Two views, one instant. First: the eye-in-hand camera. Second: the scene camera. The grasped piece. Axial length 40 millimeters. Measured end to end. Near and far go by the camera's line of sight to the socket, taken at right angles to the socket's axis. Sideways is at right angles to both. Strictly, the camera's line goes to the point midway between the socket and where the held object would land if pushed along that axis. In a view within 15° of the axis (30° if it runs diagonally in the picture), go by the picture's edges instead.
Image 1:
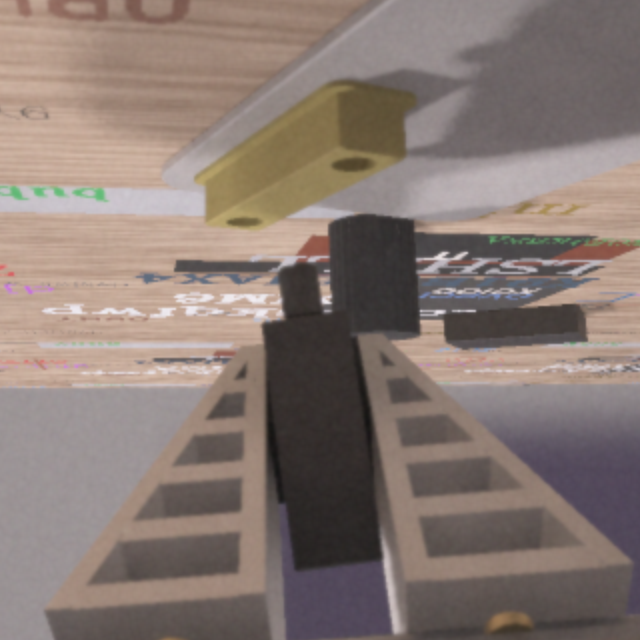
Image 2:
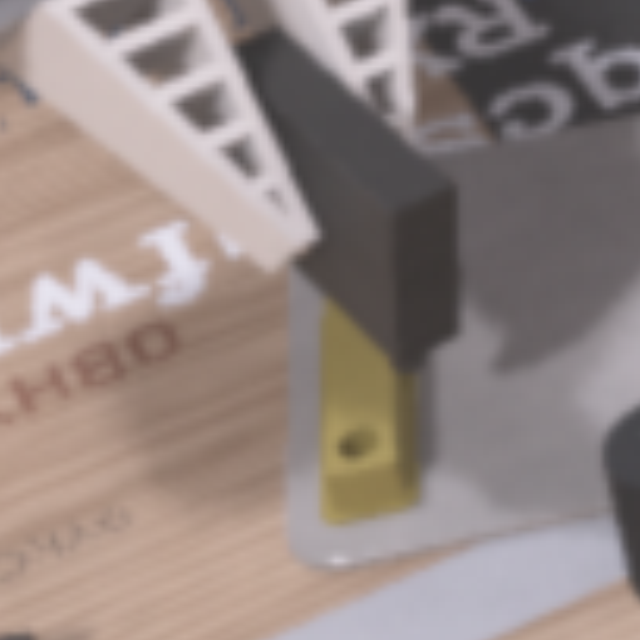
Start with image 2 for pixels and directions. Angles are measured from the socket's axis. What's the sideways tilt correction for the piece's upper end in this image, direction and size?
Left, 8°
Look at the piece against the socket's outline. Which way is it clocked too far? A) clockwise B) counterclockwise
B
